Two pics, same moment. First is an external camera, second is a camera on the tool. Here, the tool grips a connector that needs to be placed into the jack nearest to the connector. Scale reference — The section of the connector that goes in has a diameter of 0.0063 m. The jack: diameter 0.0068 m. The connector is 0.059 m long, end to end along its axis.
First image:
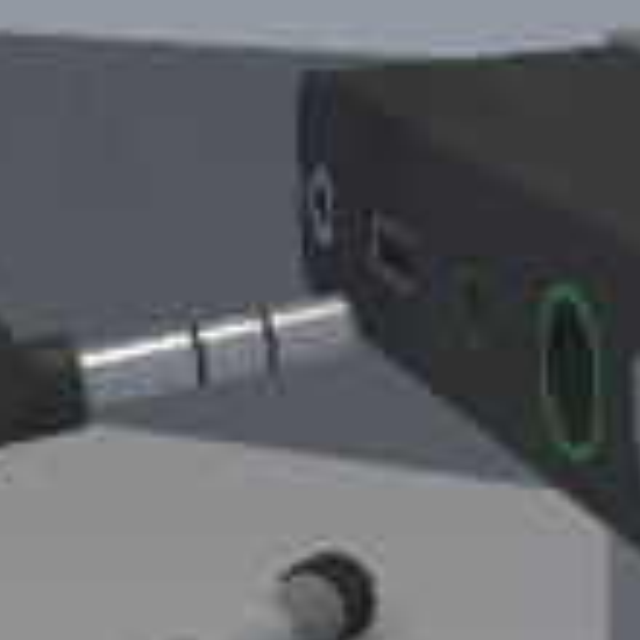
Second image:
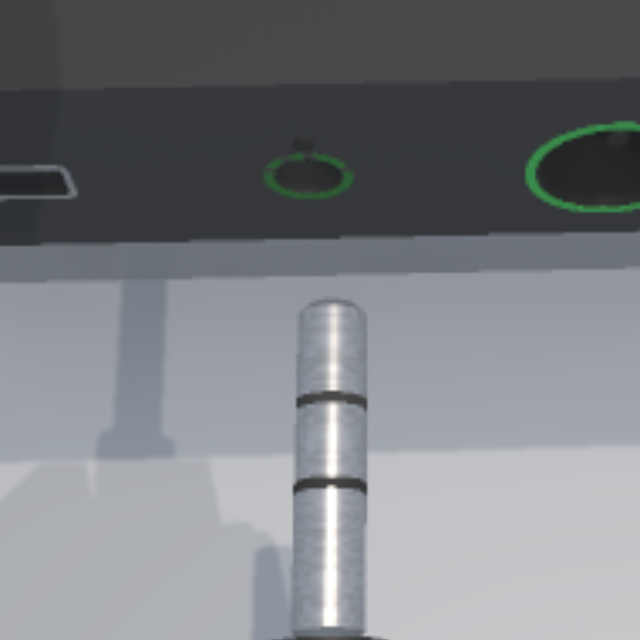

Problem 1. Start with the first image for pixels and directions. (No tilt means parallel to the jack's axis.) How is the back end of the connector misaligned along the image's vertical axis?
Tilted down

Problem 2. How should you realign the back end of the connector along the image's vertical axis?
Tilt it up

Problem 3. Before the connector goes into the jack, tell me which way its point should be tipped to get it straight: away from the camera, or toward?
Away

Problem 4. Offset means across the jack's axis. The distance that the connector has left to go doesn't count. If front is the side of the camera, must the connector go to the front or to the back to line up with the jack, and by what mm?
To the back, 2.7 mm.

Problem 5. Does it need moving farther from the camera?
Yes.
